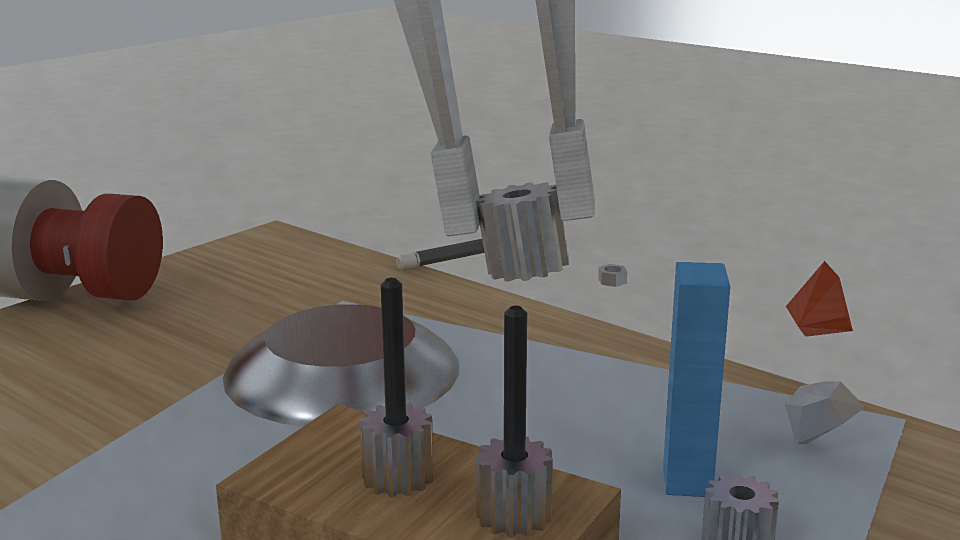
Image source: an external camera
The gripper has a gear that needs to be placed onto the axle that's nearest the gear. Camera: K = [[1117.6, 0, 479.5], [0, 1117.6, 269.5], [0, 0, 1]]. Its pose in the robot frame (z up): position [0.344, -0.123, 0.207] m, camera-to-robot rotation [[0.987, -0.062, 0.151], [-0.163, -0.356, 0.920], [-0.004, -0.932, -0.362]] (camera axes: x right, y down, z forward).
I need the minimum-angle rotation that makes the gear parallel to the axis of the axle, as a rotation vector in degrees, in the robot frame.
[5, 8, 0]
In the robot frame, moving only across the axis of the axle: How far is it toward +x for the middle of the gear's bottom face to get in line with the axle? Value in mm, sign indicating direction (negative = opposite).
-3.5
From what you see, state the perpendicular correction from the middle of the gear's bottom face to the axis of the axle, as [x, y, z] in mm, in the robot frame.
[-3.5, 0.1, 0.0]
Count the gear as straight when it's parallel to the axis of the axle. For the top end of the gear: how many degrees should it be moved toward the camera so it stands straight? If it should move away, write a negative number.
+3°
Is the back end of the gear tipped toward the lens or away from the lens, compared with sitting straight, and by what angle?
Away from the lens, 3°
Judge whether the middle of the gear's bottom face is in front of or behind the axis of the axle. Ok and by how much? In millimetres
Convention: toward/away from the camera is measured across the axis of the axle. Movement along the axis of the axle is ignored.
behind, 0.6 mm
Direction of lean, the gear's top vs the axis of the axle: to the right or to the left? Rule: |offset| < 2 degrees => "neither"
left
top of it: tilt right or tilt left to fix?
right
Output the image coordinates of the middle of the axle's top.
[515, 308]
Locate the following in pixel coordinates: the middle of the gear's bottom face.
[528, 267]
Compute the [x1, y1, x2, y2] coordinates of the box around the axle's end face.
[509, 305, 522, 310]
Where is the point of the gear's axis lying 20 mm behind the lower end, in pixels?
[517, 195]
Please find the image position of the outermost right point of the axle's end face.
[522, 308]
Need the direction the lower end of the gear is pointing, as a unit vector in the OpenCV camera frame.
[0.16, 0.94, 0.29]
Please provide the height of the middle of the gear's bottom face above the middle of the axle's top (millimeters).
11.5 mm
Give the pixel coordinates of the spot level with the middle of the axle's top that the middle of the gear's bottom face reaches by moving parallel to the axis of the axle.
[528, 307]
